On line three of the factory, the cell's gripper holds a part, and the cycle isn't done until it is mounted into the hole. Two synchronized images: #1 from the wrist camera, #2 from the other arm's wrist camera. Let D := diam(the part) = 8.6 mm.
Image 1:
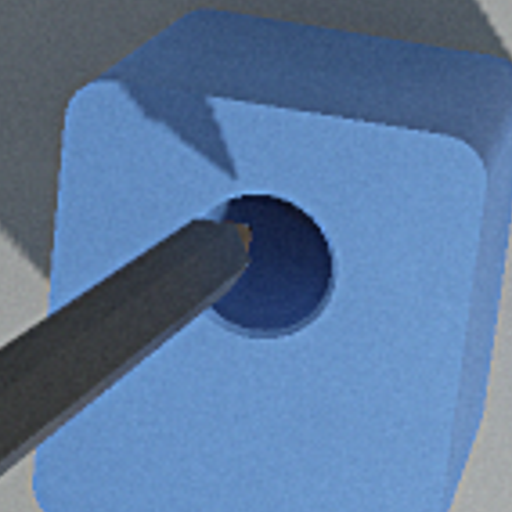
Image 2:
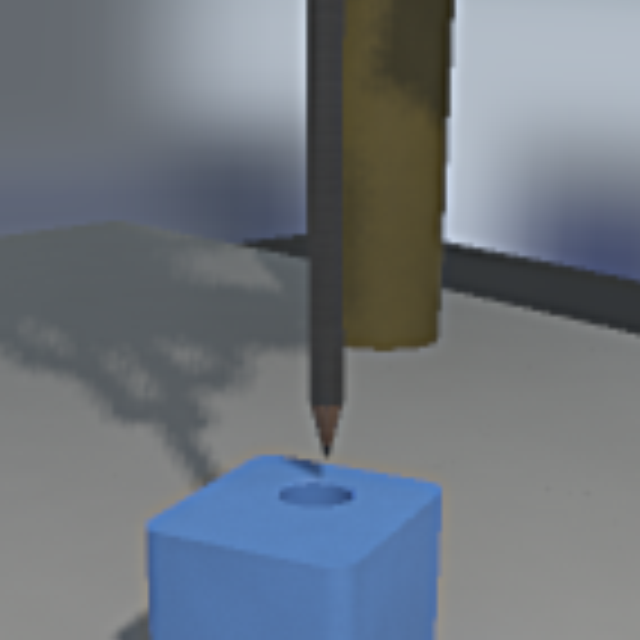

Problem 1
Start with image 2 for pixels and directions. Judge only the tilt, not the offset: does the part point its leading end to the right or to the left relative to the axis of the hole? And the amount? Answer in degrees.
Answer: 2° right
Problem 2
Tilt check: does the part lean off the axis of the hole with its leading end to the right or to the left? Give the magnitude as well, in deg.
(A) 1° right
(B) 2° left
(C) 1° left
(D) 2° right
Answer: D
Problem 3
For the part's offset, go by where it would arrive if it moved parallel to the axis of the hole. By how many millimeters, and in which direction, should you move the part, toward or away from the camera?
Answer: 5.9 mm toward the camera
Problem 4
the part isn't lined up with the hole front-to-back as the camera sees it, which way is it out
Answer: back, away from the camera
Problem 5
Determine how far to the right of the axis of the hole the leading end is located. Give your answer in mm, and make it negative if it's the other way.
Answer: 2.4
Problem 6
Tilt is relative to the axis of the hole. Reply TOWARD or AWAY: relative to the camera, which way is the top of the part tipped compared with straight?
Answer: AWAY
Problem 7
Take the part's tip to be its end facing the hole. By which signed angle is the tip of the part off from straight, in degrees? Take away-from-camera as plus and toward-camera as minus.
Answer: -5°
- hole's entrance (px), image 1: [258, 264]
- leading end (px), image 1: [247, 227]
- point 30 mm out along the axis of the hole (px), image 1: [186, 358]
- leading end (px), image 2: [326, 458]
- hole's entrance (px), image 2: [315, 492]
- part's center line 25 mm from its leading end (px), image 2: [325, 348]
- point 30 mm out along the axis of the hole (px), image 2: [318, 362]
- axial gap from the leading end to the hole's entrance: 6.1 mm
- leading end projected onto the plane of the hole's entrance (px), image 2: [326, 483]
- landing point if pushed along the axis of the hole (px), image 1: [261, 211]
